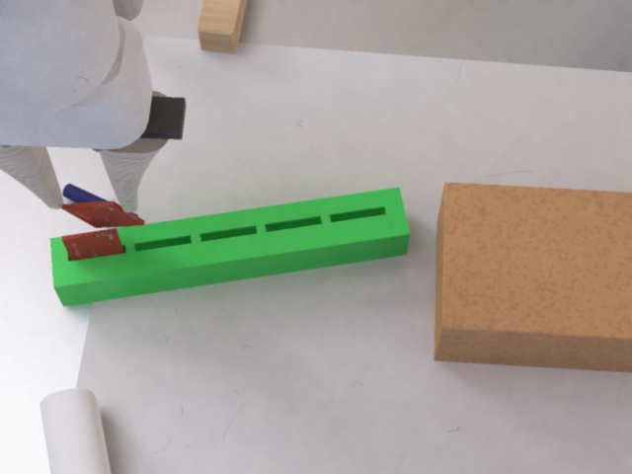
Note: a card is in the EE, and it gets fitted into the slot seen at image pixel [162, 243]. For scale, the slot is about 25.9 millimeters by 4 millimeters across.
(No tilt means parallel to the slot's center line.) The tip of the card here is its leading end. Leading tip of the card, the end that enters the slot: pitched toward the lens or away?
Away
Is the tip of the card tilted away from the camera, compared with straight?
Yes
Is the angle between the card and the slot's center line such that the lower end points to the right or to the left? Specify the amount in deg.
right, 19 degrees
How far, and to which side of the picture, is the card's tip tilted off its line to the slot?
19° to the right
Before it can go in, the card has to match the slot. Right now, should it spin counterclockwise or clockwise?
counterclockwise
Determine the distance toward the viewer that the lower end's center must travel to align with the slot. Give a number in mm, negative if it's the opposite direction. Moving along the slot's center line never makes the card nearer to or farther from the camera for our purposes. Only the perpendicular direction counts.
10.1
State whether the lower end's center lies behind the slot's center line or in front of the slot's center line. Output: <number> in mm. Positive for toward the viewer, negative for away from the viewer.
-10.1
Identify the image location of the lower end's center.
(120, 224)
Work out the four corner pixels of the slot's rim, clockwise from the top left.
(134, 243), (190, 235), (191, 242), (134, 251)
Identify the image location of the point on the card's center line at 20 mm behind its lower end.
(100, 212)
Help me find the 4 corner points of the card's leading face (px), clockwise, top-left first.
(96, 223), (145, 220), (144, 225), (96, 228)
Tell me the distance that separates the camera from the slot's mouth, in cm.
52.6 cm
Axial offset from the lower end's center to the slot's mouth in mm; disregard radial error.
9.9 mm
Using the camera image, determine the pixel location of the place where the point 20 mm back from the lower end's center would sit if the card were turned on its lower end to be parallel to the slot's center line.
(113, 203)
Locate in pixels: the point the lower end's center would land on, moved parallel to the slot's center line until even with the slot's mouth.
(123, 234)
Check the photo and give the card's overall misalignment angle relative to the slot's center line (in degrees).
20 degrees
